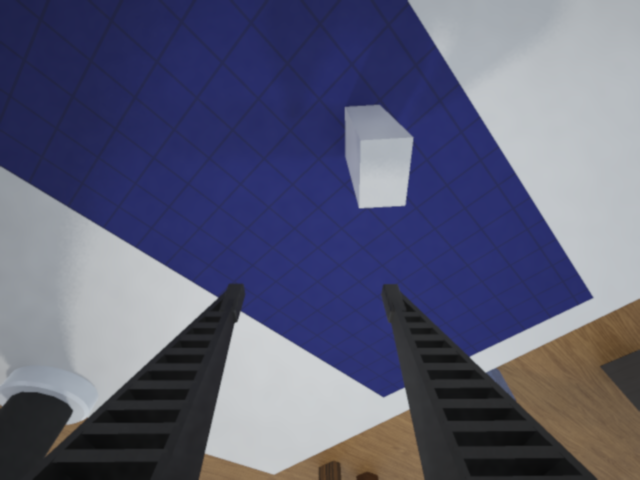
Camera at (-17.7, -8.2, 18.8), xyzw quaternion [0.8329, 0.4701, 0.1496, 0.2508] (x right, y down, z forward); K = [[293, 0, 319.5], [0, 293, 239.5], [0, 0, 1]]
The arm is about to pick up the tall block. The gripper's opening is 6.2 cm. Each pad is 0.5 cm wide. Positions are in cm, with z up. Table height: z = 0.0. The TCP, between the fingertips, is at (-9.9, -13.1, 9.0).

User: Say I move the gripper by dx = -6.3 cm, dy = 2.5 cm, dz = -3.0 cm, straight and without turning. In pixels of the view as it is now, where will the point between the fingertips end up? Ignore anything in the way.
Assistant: (285, 119)

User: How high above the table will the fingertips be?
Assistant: 6.0 cm

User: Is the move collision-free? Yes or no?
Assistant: No
